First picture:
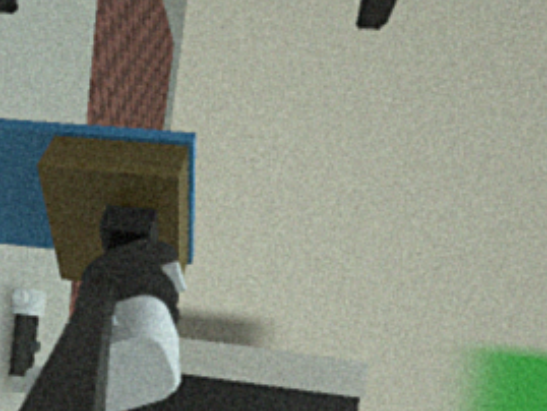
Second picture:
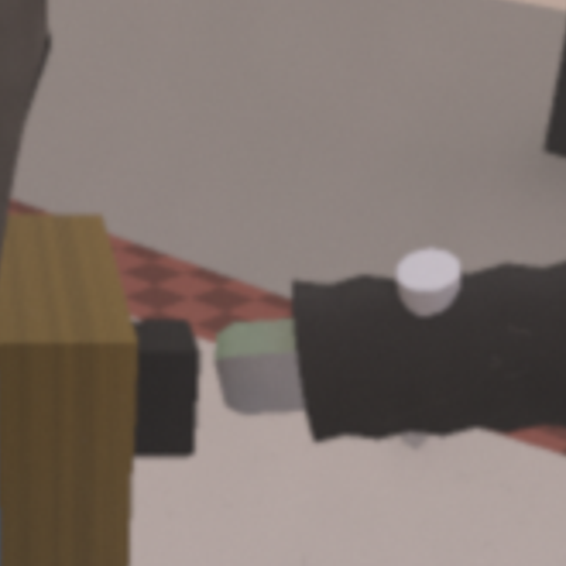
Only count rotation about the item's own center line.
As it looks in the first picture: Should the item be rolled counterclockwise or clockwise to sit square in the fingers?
clockwise

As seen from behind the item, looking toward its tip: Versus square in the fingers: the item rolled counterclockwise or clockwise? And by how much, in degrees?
19° counterclockwise

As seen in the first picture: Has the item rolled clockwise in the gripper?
no
